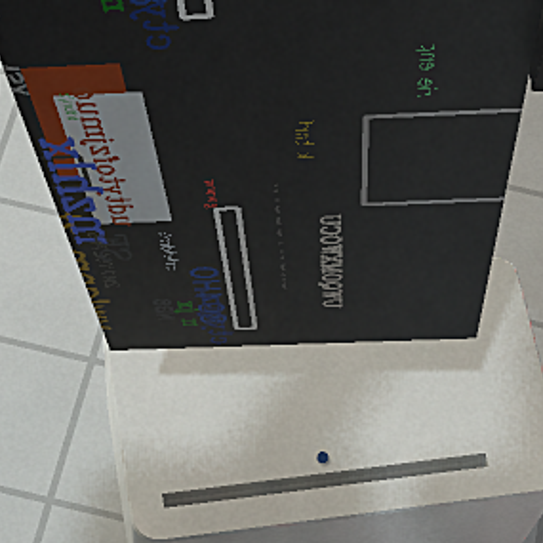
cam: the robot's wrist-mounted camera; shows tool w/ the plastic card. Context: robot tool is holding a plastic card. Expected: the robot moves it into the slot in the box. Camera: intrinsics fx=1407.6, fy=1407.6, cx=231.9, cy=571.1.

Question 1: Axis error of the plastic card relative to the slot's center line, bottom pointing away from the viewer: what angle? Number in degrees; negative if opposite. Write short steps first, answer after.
Bottom at [291, 342]
50 mm back along its center line: [274, 151]
If it were straight, that would be at [332, 128]
The difference has a component of 32.4 px toward the viewer
At about 7.35 px/mm, that's 32.4 / 7.35 = 4.4 mm
Its top leans asin(4.4 / 50) = 5° that way, so its bottom points away from the viewer
=> 5
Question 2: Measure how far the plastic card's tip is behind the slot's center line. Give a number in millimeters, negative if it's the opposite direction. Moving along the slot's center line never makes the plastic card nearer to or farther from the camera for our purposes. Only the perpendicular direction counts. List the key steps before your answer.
Bottom at [291, 342], slot at [326, 480]
Gap along the axis ≈ 33.2 mm
Pushed straight in, it lands at [273, 437]
Its miss has a component of 28.8 px away from the viewer
Scale that way ≈ 5.39 px/mm
Offset = 28.8 / 5.39 = 5.3 mm
=> 5.3
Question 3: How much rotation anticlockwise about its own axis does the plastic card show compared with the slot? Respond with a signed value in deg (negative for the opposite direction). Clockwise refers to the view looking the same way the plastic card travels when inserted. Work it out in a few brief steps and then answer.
Across its bottom, its midline runs from [119, 348] to [466, 336]
Matched to the slot, that would run from [121, 373] to [463, 311]
So it's rolled about 9° clockwise
=> -9
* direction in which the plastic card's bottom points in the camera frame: [0.08, 0.28, 0.96]
